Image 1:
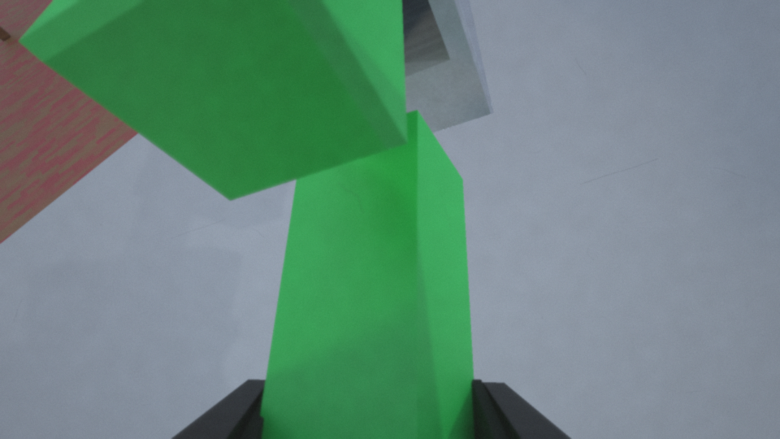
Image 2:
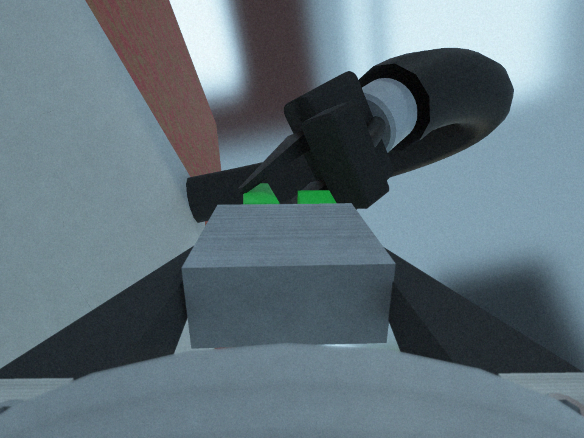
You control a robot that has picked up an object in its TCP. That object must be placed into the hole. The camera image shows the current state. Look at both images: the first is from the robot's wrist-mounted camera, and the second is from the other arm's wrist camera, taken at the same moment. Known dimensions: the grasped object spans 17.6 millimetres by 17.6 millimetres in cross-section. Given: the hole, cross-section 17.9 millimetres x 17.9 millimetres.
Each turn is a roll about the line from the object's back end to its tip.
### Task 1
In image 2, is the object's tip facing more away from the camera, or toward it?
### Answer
Toward

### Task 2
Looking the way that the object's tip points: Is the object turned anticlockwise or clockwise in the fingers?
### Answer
Anticlockwise
